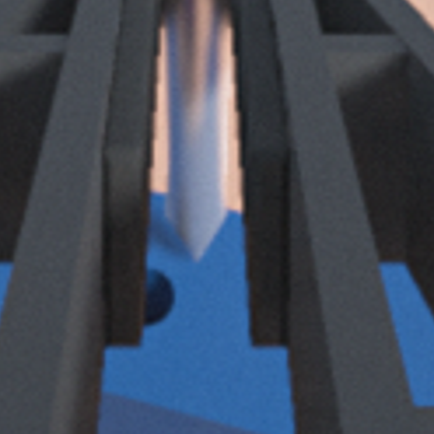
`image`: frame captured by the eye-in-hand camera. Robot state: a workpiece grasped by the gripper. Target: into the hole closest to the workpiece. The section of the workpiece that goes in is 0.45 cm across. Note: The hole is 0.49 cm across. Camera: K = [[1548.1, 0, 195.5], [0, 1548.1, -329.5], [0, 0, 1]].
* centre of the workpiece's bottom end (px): (195, 256)
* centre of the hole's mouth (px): (143, 296)
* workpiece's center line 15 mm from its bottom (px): (195, 145)
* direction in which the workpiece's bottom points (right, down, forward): [0.00, 0.77, 0.64]
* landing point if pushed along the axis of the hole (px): (195, 265)
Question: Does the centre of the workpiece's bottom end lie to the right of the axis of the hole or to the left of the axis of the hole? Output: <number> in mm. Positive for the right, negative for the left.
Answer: 4.1
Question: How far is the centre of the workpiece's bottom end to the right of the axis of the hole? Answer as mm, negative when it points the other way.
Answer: 4.1
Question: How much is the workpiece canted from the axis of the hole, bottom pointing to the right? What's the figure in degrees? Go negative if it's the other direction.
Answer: 0
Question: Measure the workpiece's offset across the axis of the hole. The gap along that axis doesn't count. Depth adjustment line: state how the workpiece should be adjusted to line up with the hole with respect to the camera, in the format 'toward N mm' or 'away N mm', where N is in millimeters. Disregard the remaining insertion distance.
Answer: toward 2.5 mm
